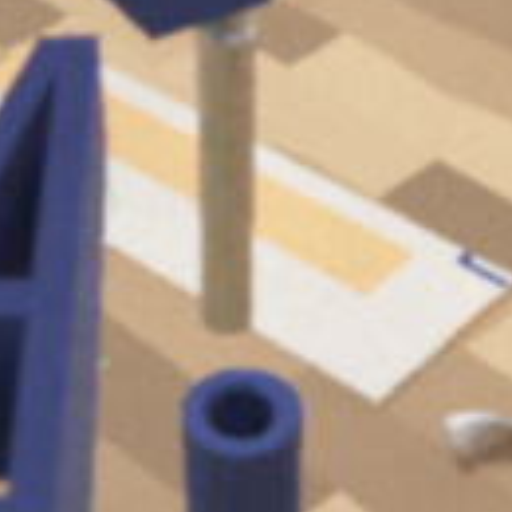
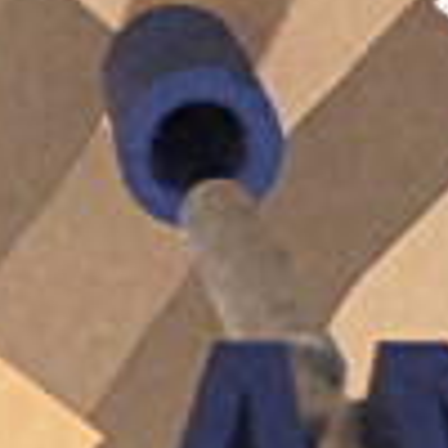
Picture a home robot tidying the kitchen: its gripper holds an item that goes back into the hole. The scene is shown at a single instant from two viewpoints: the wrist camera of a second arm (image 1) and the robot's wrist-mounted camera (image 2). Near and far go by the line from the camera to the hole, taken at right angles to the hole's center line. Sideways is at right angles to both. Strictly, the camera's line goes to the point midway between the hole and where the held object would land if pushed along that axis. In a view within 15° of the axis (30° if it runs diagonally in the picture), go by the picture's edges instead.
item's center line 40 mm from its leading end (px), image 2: x=320, y=419
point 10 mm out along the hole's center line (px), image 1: x=240, y=336
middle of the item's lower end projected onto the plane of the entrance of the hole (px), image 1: x=228, y=408
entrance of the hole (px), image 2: x=200, y=149
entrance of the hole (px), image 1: x=241, y=410
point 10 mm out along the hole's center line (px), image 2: x=214, y=187
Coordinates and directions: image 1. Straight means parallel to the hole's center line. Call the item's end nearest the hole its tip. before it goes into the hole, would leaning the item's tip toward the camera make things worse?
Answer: no
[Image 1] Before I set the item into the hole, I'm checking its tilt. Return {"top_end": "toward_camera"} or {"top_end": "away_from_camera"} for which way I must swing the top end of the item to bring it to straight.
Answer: {"top_end": "away_from_camera"}
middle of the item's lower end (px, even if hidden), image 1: x=226, y=319
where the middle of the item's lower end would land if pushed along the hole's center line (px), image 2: x=199, y=167
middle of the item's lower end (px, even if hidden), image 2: x=216, y=213
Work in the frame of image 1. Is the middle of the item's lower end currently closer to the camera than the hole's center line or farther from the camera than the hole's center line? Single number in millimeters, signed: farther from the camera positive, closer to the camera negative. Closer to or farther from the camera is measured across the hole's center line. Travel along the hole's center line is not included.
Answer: +0.2
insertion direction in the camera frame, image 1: [0.01, 0.78, 0.63]
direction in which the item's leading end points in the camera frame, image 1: [0.00, 0.76, 0.65]
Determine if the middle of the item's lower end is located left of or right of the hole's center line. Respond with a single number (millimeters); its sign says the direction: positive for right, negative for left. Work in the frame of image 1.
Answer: -1.3
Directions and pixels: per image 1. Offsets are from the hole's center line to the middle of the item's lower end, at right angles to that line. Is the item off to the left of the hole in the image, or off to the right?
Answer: It's off to the left.
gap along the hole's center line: 12.0 mm
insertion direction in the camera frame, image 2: [0.00, -0.42, 0.91]
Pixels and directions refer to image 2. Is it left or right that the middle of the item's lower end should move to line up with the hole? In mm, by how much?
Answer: right, 0.5 mm
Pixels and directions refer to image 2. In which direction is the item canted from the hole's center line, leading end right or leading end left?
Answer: left
